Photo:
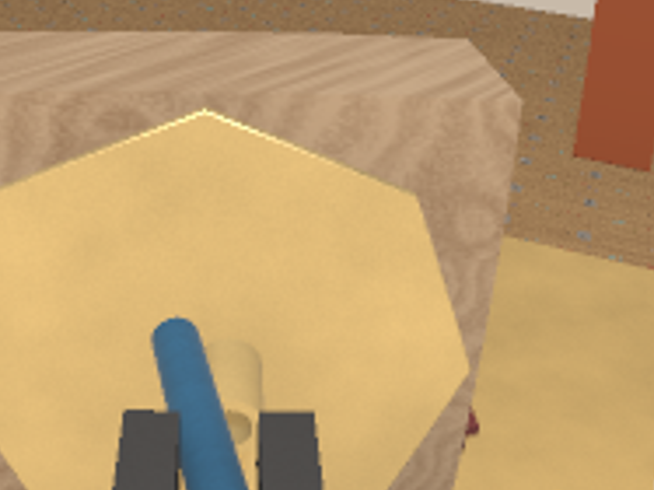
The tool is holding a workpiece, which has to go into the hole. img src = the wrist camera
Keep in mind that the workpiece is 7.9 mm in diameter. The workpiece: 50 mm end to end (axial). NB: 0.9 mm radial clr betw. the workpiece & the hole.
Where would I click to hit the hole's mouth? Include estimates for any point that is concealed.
[229, 428]
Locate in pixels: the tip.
[175, 338]
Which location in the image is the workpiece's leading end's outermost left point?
[151, 339]
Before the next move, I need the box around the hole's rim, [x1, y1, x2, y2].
[205, 410, 252, 446]
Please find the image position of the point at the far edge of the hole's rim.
[228, 446]
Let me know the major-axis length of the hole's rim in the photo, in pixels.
47 px
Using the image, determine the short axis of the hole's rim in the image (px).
36 px
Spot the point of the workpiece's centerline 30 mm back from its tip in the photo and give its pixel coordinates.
[208, 458]
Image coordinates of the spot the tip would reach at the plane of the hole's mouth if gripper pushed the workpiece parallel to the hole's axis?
[181, 271]
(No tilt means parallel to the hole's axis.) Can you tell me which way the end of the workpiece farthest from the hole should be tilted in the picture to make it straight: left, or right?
Left
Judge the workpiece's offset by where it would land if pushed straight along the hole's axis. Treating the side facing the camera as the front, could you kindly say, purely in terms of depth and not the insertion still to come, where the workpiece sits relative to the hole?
In front of it
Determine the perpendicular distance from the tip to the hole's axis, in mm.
38 mm
